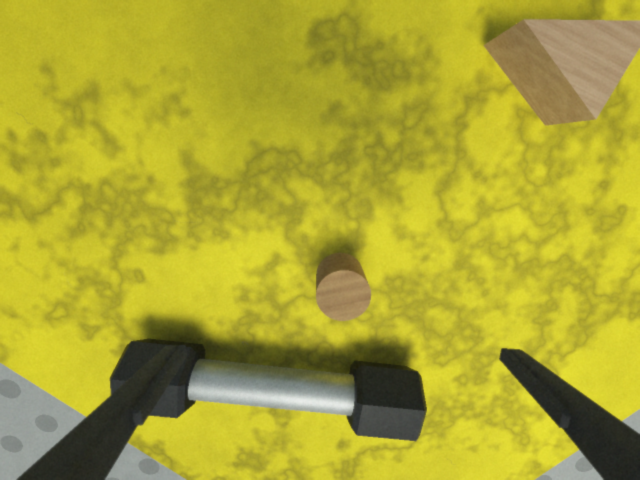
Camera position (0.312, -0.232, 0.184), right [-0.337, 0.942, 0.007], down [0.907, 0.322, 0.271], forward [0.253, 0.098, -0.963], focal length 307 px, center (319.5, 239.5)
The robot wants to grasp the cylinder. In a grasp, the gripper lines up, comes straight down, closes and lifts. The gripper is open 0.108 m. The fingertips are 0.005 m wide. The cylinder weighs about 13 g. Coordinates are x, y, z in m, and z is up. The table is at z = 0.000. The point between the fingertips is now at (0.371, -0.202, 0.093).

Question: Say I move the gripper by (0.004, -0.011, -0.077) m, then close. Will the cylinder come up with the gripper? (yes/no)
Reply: no

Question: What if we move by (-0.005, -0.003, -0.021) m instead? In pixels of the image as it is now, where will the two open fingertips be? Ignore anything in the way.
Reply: (203, 306) and (469, 309)

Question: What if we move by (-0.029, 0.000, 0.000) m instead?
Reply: (207, 276) and (542, 280)
